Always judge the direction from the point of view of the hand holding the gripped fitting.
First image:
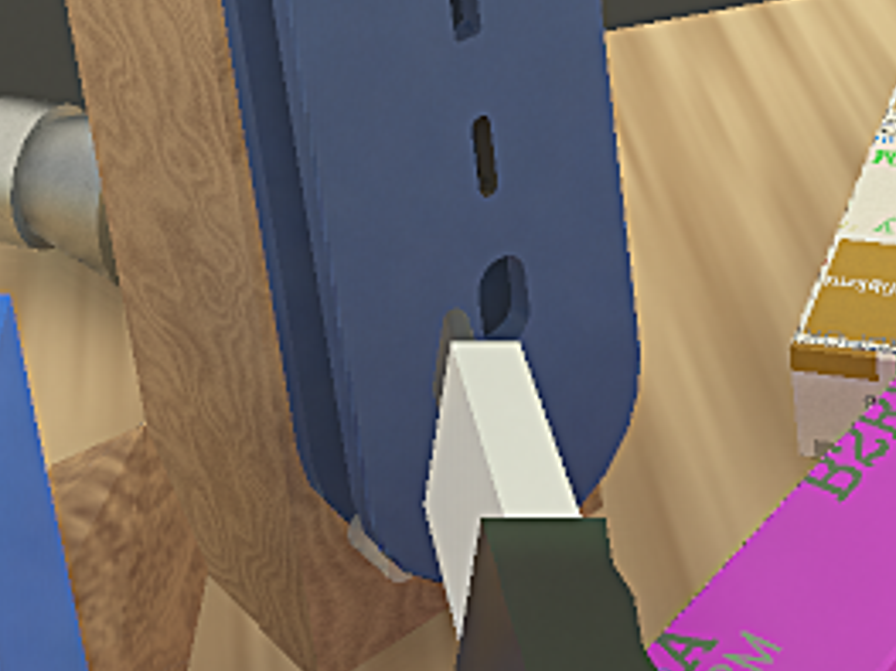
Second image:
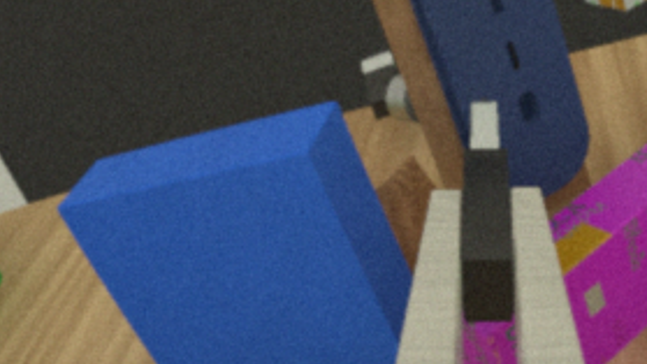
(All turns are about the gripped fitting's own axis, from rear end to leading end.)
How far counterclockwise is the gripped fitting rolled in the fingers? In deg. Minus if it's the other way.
0
